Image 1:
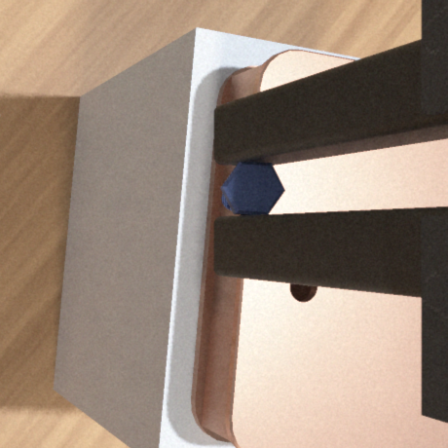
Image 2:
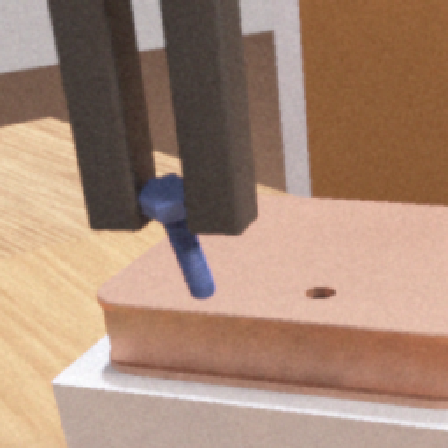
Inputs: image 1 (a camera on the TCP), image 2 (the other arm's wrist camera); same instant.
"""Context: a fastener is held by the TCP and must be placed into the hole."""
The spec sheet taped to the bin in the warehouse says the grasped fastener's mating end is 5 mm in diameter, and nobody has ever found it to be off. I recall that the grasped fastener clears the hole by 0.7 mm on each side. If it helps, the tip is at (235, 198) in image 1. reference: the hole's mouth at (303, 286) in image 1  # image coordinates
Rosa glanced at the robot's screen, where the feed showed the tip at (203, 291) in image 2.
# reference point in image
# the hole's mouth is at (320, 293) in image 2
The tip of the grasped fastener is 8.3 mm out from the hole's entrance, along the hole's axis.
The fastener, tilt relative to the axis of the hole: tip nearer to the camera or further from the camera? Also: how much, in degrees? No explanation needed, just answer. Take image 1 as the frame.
24° further
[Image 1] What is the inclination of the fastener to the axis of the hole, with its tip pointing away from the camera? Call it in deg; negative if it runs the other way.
24
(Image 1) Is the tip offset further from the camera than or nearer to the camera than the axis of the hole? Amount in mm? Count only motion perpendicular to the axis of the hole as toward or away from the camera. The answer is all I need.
20.4 mm nearer
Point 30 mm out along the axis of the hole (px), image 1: (421, 299)
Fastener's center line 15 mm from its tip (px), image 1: (246, 192)
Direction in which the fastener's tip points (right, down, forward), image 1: [0.16, 0.01, 0.99]
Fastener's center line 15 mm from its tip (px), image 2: (180, 230)
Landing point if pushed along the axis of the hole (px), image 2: (209, 331)
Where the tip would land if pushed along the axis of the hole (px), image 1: (212, 200)
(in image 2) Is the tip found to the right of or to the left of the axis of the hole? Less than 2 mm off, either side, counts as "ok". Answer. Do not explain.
Left
